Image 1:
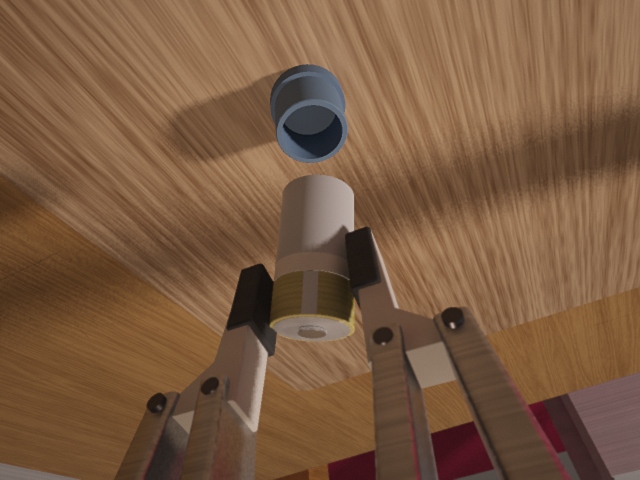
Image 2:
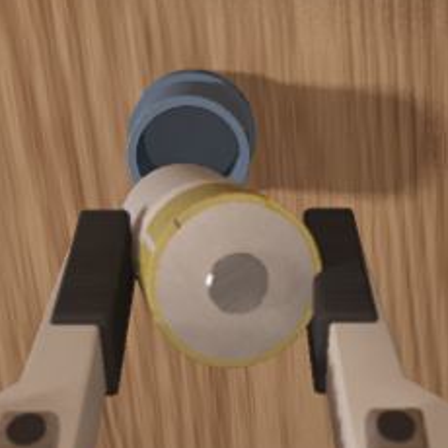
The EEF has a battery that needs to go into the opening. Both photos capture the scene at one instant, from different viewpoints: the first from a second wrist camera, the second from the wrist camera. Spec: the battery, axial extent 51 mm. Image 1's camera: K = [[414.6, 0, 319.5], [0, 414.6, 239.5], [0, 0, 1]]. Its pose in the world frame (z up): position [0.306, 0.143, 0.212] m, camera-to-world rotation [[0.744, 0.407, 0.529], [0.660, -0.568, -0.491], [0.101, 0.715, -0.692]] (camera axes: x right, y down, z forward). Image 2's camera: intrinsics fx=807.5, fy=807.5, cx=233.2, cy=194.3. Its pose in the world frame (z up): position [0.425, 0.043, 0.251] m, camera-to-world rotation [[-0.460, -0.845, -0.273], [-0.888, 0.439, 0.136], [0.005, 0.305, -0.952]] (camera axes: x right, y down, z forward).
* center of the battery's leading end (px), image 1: (318, 196)
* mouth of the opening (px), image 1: (312, 133)
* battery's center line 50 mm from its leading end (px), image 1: (311, 330)
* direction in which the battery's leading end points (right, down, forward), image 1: [0.04, -0.86, 0.50]
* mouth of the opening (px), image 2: (188, 157)
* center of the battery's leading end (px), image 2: (183, 226)
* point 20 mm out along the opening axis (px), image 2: (184, 179)
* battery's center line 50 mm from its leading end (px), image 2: (236, 282)
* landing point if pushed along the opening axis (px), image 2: (192, 166)
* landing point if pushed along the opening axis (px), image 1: (308, 129)
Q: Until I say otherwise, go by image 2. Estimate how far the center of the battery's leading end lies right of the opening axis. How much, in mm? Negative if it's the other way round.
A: 1.5
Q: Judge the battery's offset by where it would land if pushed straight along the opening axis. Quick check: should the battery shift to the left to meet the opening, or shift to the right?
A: It should shift to the left.
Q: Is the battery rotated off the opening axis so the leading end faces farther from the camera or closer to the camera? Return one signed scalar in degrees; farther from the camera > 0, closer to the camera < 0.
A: 12
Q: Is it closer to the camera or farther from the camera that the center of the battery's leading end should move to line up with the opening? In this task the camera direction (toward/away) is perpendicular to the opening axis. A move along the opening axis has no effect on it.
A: closer
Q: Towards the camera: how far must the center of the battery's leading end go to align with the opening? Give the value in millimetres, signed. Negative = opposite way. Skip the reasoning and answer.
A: 2.2
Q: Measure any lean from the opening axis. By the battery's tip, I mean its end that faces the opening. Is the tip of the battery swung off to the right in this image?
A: No.
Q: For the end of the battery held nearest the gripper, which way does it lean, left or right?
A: right
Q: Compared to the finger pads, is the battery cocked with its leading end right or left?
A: left
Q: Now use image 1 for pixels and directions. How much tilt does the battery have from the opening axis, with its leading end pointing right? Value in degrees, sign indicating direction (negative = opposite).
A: 9
